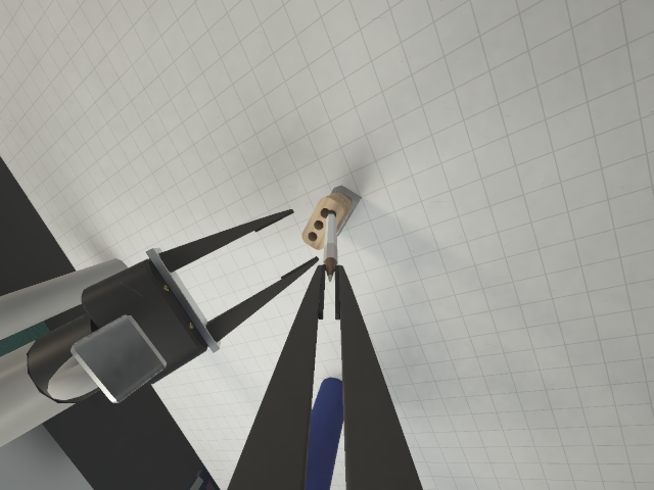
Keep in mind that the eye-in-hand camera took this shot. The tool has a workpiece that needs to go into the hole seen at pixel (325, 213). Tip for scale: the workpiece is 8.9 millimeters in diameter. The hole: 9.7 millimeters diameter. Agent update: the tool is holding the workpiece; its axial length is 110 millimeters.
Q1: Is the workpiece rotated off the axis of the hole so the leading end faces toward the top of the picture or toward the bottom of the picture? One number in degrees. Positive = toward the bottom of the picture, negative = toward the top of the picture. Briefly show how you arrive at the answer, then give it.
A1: Leading end at [331, 214]
50 mm back along its center line: [330, 235]
If it were straight, that would be at [314, 226]
The difference has a component of 8.6 px toward the bottom of the picture
At about 1.31 px/mm, that's 8.6 / 1.31 = 6.6 mm
Its back end leans asin(6.6 / 50) = 8° that way, so its leading end points toward the top of the picture
Answer: -8
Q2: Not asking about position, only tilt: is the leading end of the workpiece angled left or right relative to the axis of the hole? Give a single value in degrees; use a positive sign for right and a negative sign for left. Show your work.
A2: Leading end at [331, 214]
50 mm back along its center line: [330, 235]
If it were straight, that would be at [314, 226]
The difference has a component of 16.1 px right
At about 1.3 px/mm, that's 16.1 / 1.3 = 12.4 mm
Its back end leans asin(12.4 / 50) = 14° that way, so its leading end points left
Answer: -14
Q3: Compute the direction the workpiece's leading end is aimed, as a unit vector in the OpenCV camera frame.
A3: [0.02, -0.43, 0.90]
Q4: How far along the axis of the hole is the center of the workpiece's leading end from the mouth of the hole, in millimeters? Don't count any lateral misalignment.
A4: Can't tell exactly at this size: probably 0 to 6 mm. A closer look would settle it.
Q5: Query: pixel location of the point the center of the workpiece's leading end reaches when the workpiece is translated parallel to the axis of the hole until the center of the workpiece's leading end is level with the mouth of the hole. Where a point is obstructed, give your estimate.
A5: [331, 213]
